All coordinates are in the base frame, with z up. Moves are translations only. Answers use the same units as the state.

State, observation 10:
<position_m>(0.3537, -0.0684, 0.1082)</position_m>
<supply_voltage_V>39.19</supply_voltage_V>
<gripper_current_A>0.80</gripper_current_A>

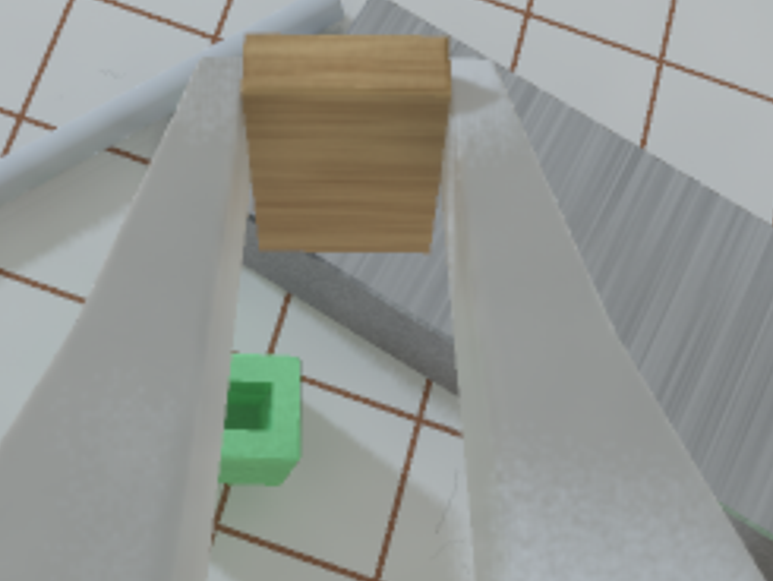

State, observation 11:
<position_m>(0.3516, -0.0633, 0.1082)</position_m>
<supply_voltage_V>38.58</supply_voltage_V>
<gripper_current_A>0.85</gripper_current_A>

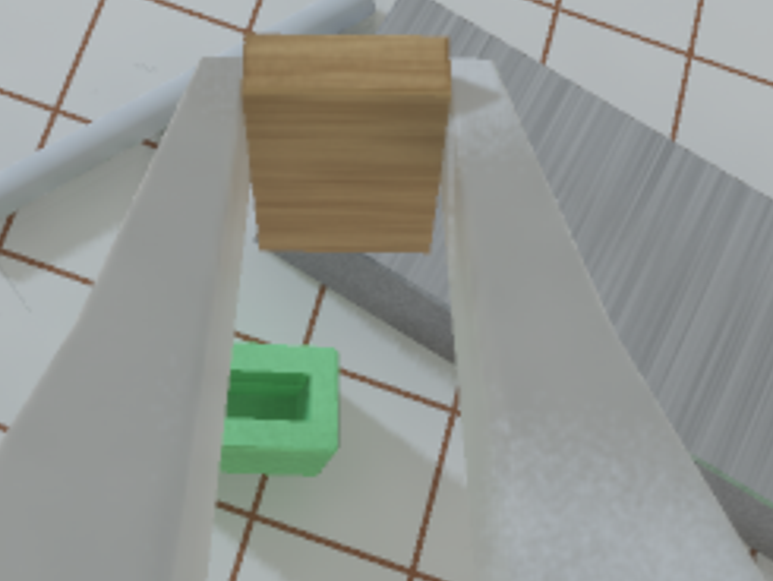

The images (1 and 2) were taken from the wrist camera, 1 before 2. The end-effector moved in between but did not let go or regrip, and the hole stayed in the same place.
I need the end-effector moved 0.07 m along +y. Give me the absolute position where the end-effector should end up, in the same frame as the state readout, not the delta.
(0.3516, 0.0067, 0.1082)

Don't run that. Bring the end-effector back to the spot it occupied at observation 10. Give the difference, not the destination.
(0.0021, -0.0051, 0.0000)
